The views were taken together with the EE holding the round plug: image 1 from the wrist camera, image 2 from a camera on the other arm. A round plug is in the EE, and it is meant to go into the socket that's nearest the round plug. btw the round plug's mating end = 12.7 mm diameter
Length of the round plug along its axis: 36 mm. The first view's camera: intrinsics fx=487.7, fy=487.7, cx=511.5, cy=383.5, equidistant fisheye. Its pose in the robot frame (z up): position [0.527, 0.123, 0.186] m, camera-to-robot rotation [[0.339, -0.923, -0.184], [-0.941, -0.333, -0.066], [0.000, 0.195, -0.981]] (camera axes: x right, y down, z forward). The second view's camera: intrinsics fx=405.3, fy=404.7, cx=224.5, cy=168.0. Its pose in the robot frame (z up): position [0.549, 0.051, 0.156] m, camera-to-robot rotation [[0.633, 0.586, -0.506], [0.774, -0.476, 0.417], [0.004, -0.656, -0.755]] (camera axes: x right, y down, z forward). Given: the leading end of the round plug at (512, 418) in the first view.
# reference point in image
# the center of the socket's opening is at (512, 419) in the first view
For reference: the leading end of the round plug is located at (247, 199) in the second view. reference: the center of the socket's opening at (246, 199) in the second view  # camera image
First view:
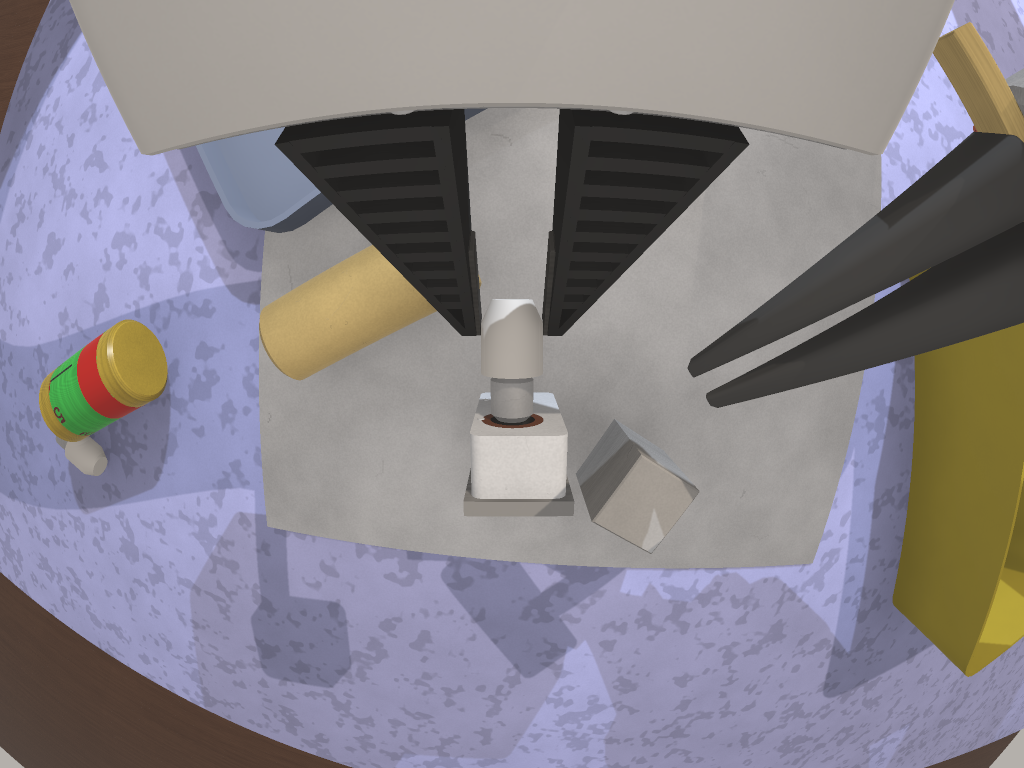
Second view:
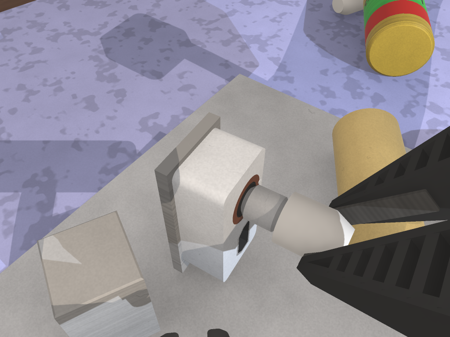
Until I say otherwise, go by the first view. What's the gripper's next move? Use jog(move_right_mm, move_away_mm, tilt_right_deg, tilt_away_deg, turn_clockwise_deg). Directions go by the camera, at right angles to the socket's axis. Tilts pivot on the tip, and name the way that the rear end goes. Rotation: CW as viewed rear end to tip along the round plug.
jog(0.2, -0.1, 0, 0, 0)
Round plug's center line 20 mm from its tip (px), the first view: (512, 352)
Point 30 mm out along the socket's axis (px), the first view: (512, 319)
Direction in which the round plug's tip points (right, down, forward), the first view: [0.00, 0.98, 0.20]
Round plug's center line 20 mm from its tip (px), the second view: (301, 224)
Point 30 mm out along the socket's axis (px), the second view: (329, 238)
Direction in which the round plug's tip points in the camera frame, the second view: [-0.86, -0.39, 0.34]
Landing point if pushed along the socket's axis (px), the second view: (246, 199)
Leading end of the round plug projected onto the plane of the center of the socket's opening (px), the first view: (512, 419)
